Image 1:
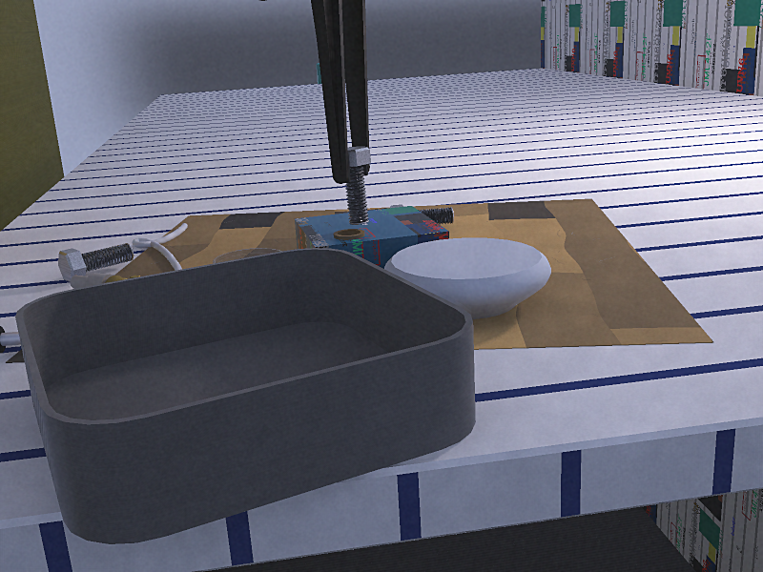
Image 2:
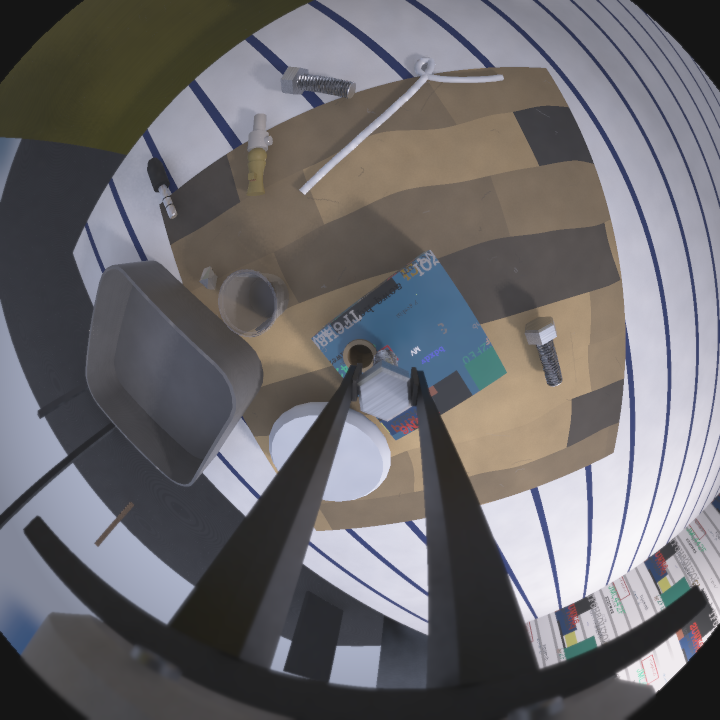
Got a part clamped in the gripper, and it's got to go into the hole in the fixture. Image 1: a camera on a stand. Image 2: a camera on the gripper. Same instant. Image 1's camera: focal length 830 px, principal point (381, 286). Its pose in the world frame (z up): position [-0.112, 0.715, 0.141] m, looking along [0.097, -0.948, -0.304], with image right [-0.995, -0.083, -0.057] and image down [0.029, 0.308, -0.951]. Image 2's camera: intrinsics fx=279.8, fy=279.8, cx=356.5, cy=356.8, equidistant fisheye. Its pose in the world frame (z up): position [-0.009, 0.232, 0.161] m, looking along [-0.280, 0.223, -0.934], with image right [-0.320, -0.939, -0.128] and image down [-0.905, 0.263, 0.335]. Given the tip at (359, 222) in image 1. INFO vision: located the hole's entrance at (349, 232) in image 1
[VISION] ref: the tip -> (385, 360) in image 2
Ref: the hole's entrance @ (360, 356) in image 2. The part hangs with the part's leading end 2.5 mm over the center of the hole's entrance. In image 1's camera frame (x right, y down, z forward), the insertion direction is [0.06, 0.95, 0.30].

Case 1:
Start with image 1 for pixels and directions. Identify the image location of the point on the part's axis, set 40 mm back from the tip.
(352, 153)

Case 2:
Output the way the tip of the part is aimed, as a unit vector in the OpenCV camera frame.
[0.09, 0.96, 0.26]

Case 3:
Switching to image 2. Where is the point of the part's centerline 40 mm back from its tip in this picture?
(384, 393)

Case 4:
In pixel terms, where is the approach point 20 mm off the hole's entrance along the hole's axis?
(354, 371)

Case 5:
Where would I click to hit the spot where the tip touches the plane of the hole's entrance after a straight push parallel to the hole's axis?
(385, 358)

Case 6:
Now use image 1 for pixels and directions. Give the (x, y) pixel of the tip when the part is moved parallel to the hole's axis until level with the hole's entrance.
(359, 227)

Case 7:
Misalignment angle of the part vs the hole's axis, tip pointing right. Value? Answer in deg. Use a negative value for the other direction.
2

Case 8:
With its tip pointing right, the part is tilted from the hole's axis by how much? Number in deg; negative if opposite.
2

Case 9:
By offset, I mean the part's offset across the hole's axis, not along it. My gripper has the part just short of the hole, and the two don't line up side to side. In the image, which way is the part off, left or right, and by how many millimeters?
Right, 6.1 mm

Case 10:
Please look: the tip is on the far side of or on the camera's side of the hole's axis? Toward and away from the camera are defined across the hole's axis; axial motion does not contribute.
Far side

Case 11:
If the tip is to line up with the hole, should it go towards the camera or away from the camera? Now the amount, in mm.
Towards, 11.4 mm

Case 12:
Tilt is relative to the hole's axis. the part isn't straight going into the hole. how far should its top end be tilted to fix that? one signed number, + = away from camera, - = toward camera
-3°

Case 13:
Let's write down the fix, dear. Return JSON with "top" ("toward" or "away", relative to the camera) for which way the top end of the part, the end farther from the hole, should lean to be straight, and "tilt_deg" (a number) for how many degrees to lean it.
{"top": "toward", "tilt_deg": 3}
